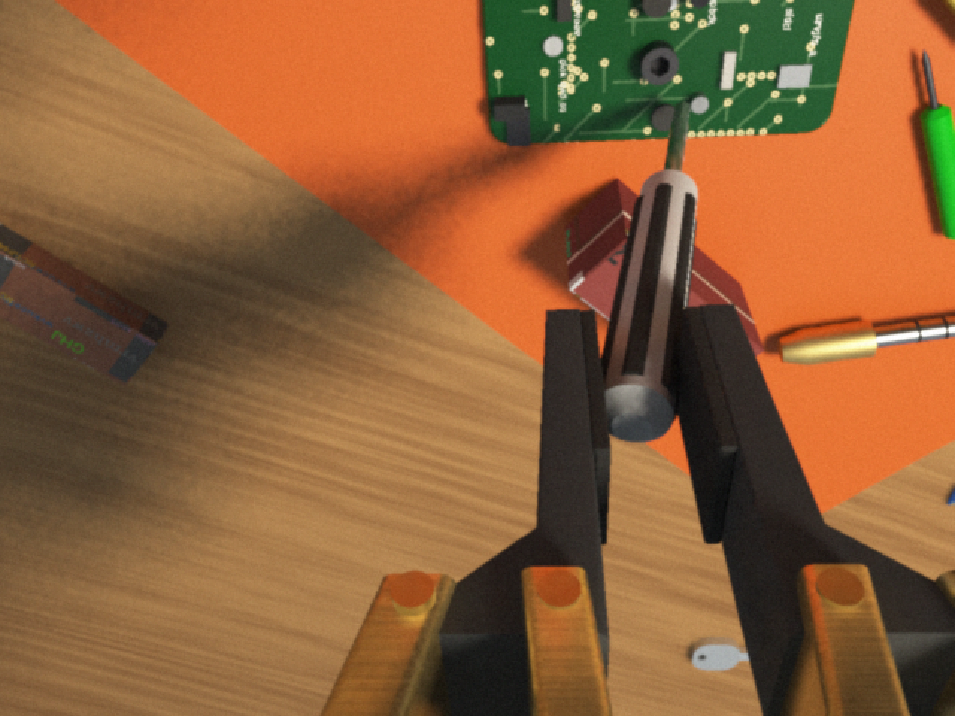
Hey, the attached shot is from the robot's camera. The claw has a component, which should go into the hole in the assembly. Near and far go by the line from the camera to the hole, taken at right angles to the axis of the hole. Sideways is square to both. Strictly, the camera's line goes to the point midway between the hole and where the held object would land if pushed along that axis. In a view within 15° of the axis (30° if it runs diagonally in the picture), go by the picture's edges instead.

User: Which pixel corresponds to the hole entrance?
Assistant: (660, 66)
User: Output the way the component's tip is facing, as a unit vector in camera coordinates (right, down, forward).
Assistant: [0.25, -0.63, 0.74]
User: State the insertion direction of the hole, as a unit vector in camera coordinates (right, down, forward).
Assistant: [0.05, -0.62, 0.78]
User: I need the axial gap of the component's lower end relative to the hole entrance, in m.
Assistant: 0.0049 m
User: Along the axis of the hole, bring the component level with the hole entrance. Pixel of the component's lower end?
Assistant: (679, 100)
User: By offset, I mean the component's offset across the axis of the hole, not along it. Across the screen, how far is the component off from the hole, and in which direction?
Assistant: 1.7 mm to the right
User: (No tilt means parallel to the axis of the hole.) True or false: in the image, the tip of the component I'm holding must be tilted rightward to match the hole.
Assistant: False
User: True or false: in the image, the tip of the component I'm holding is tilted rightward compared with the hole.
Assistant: True
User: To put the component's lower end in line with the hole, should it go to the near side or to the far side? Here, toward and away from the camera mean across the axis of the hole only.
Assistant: near side
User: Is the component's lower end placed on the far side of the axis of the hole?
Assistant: yes
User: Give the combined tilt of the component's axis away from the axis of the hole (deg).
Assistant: 11.6 degrees
